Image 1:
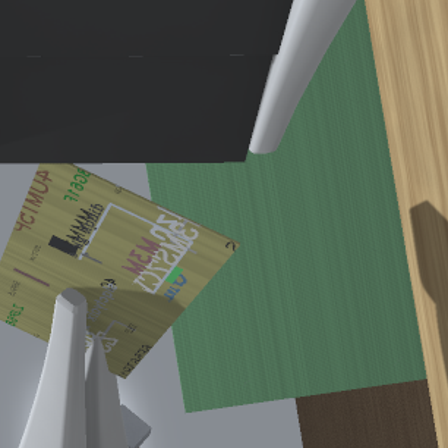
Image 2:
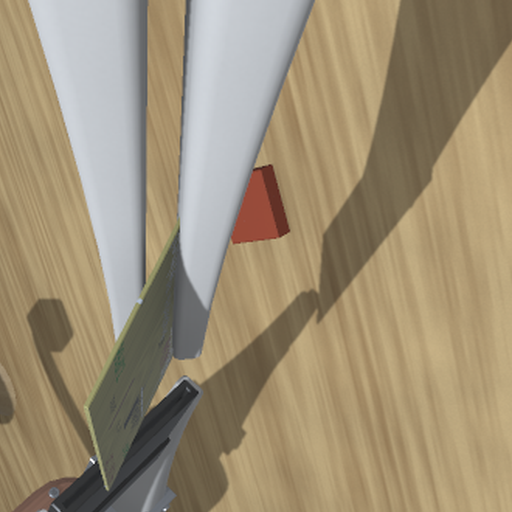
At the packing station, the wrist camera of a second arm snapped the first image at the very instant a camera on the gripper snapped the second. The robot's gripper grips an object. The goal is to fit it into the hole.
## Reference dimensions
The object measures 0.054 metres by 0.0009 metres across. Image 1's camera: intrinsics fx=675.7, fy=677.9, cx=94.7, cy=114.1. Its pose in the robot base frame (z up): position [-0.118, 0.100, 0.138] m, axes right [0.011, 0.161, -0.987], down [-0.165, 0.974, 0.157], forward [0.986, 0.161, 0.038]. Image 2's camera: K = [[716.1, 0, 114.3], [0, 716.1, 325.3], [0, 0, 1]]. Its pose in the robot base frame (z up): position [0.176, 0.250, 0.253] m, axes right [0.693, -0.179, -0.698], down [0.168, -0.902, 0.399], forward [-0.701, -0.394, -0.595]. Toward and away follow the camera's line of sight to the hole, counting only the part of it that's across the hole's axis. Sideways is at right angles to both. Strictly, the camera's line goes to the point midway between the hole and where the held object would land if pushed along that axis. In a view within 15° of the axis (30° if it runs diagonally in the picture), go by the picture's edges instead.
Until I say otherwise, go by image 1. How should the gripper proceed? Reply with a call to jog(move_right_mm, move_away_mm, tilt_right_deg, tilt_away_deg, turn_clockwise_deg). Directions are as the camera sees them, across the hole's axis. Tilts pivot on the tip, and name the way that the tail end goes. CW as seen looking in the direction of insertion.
jog(-6.4, 2.6, 18, 4, 19)
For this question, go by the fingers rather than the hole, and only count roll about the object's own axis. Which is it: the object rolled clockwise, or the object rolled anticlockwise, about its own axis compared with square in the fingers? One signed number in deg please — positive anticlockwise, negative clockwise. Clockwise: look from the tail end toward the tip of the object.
-26
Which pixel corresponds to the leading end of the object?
[142, 197]
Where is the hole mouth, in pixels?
[118, 153]
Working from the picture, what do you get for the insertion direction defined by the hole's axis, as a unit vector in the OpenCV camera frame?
[-0.01, -0.65, -0.76]
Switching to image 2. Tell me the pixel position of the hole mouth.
[130, 443]
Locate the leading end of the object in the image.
[149, 402]
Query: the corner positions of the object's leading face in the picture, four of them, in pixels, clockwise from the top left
[184, 325], [187, 326], [111, 486], [108, 485]
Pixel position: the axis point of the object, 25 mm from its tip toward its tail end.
[150, 375]
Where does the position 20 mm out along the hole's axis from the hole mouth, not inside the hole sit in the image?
[148, 414]
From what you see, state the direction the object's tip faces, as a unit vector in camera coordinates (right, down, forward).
[0.03, 0.37, 0.93]
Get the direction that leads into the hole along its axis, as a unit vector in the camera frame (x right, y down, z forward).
[-0.22, 0.53, 0.82]
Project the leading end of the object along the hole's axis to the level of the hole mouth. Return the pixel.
[136, 423]
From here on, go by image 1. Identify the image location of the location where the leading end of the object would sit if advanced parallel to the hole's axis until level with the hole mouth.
[145, 163]
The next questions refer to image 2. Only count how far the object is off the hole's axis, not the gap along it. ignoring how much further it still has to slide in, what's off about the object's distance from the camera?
it's too far
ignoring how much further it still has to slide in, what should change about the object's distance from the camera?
make it closer
